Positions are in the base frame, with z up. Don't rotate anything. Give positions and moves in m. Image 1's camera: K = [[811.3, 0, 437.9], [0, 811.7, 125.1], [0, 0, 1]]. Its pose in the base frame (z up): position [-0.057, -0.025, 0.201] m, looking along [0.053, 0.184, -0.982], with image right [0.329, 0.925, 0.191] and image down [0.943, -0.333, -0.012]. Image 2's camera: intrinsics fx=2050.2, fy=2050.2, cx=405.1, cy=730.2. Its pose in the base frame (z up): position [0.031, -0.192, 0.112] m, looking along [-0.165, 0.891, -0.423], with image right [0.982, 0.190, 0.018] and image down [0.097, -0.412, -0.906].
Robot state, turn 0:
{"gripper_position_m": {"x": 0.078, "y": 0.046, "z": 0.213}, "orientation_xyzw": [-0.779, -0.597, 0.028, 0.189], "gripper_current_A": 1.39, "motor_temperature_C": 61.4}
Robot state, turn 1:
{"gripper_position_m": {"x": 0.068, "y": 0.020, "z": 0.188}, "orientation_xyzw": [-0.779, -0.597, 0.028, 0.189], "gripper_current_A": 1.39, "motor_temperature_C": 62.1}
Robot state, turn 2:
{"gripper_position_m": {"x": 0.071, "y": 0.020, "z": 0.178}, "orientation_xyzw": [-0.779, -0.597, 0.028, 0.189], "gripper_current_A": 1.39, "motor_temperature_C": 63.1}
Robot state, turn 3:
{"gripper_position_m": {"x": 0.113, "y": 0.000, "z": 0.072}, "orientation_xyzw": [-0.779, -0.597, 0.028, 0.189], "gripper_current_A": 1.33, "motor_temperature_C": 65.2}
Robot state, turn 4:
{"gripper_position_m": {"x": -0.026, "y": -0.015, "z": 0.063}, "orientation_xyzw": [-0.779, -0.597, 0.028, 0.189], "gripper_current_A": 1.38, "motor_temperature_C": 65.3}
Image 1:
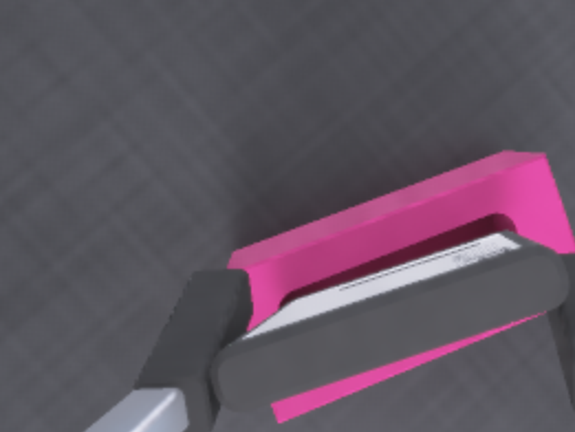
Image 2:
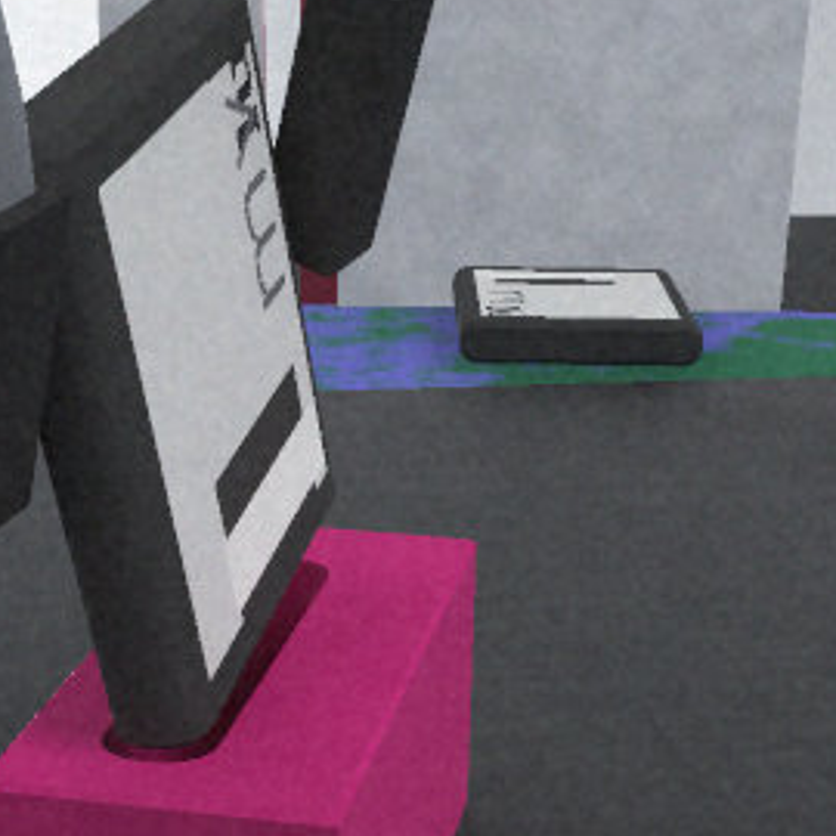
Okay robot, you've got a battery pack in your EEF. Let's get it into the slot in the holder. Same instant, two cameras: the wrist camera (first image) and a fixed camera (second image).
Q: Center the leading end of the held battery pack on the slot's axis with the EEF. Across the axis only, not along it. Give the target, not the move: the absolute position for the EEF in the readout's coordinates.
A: {"x": -0.027, "y": -0.014, "z": 0.063}

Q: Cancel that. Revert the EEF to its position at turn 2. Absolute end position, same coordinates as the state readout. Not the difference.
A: {"x": 0.071, "y": 0.020, "z": 0.178}
